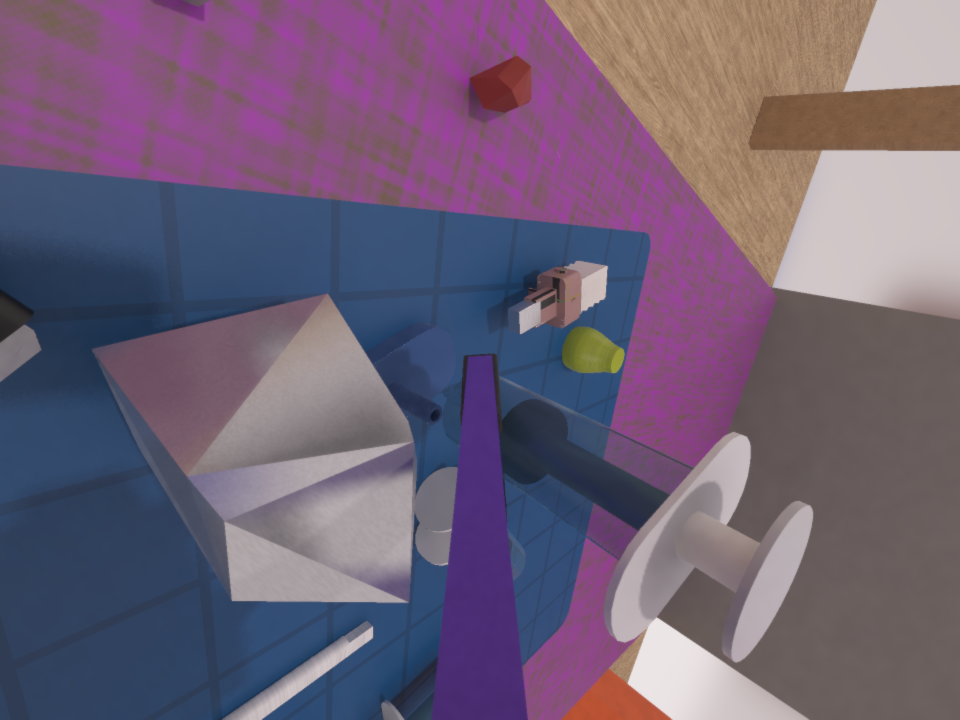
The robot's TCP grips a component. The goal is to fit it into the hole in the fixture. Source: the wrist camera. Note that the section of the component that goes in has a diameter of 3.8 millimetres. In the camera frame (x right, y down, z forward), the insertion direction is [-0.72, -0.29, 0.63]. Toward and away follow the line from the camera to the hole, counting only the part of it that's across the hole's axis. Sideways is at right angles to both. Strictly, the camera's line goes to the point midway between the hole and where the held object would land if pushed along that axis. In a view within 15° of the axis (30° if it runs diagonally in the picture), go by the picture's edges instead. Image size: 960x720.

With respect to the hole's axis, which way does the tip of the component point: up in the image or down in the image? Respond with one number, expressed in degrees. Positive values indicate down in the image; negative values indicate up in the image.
-3
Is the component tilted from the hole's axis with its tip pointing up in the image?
yes
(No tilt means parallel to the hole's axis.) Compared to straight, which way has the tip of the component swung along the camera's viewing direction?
Away from the camera
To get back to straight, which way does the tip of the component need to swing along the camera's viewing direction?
Toward the camera
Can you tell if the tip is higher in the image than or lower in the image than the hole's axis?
higher
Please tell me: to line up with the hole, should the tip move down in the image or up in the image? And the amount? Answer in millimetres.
8.5 mm down
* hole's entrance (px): [435, 415]
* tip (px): [446, 391]
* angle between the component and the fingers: 39°
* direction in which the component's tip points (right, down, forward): [-0.62, -0.28, 0.74]
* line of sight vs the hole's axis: 49°
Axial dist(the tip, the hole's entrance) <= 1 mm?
yes
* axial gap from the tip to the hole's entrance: 0.4 mm
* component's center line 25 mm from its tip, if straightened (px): [504, 420]
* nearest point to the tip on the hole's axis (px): [436, 415]
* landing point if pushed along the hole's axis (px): [445, 391]
